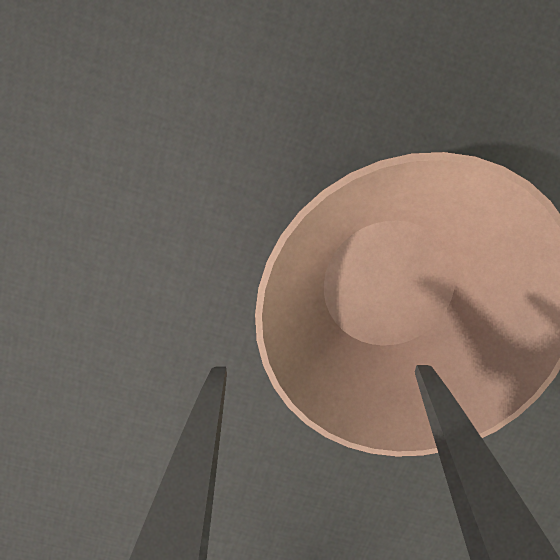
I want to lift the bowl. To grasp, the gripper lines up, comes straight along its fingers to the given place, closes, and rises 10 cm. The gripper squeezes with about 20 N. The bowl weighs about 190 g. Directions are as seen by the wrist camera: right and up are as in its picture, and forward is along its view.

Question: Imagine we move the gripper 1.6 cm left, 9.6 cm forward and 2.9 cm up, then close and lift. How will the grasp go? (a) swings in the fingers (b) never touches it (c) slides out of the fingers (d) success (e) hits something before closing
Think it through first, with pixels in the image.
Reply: Open fingertips: [220, 284] and [335, 283]
Their height above the table: 3.2 cm
Way in: clear.
The fingers overlap it by 3.4 cm from their tips.
Width at the pads: 2.4 cm
Once gripped, the pads press on it about 25° from head-on.
Weight: about 190 g
Center of mass: [398, 298]
That's more twist than the pads can resist.
Answer: a
